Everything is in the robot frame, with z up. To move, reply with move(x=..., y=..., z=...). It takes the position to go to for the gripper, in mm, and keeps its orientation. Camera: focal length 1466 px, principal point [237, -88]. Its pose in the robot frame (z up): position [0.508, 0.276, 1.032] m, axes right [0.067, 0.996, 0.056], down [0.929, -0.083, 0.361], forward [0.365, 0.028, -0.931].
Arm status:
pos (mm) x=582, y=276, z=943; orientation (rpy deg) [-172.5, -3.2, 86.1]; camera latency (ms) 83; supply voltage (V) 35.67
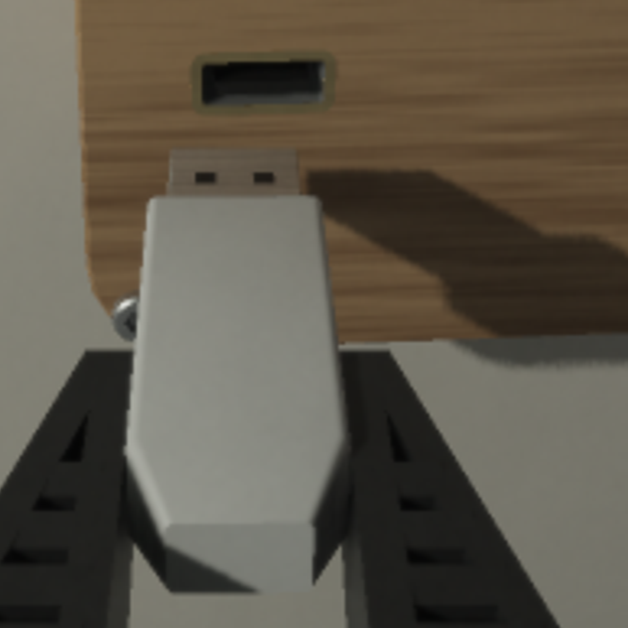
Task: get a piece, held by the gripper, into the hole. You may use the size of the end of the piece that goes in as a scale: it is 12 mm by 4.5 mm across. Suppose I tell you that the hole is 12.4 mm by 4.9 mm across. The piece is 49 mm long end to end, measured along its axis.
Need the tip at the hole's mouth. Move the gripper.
move(x=579, y=280, z=932)

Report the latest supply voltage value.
35.67 V

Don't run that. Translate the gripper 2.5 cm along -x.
move(x=557, y=276, z=943)
